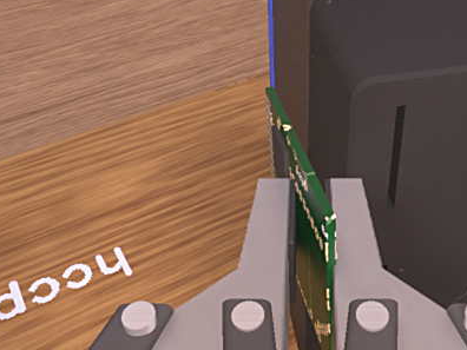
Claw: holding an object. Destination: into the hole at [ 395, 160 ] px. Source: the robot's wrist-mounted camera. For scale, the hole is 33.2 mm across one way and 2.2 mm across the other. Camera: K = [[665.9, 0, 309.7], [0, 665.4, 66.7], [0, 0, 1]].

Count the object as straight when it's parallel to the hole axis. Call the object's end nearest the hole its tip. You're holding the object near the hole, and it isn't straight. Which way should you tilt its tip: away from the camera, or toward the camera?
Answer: toward

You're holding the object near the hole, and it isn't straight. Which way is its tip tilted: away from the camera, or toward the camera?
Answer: away

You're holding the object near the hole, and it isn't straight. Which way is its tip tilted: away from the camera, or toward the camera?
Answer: away

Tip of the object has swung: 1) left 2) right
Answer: 1

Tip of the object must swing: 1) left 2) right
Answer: 2

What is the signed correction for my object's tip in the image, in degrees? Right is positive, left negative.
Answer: 4.7°

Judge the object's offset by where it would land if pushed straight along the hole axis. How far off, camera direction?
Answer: 22.7 mm too close to the camera.

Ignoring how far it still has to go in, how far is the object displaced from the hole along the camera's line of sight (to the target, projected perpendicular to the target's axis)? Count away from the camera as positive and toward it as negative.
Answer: -22.7 mm

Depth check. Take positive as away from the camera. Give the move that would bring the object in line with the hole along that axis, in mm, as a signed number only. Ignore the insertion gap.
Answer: +22.7

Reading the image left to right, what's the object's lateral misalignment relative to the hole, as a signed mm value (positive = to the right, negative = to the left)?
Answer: -25.4 mm

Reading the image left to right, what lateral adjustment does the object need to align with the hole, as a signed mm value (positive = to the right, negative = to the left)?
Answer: +25.4 mm

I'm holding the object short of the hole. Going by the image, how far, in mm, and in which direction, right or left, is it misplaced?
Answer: 25.4 mm, left
